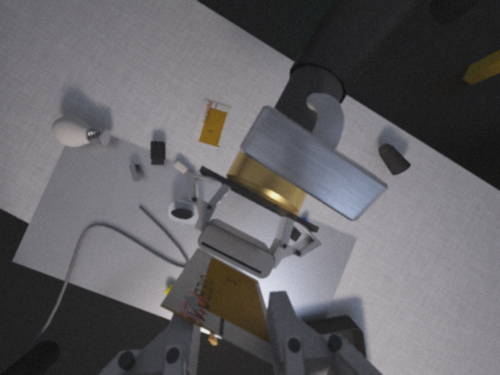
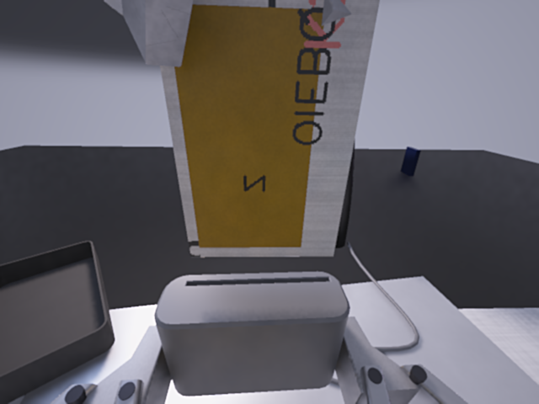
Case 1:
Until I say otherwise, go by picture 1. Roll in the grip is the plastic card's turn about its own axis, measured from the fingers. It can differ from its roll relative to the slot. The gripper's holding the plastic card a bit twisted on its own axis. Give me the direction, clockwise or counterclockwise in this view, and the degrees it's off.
Clockwise, 31°

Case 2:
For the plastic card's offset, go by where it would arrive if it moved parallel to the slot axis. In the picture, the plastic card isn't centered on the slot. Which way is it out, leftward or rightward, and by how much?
Leftward, 2.6 mm

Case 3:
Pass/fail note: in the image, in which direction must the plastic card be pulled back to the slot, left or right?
Right

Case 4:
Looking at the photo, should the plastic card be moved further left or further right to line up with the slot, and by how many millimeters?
Further right, 2.6 mm

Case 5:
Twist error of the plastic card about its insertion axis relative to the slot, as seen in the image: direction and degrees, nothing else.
clockwise 2°

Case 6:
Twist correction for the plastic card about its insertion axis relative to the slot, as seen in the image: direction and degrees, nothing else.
counterclockwise 2°

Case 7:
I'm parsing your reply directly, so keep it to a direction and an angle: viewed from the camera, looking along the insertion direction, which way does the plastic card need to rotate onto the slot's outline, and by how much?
counterclockwise 2°

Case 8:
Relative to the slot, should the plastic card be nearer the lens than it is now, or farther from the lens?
Nearer

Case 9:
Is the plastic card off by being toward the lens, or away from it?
Away from the lens, 2.4 mm.

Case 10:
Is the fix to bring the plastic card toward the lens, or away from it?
Toward the lens, 2.4 mm.
